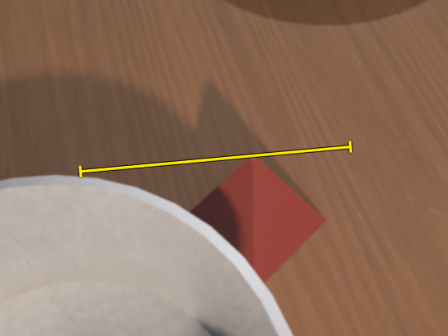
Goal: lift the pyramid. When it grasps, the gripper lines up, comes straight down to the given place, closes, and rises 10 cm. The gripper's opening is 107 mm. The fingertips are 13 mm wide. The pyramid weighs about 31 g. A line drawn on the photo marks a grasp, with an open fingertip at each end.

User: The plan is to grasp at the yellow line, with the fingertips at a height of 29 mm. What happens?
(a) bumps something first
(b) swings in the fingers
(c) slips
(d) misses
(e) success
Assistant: c
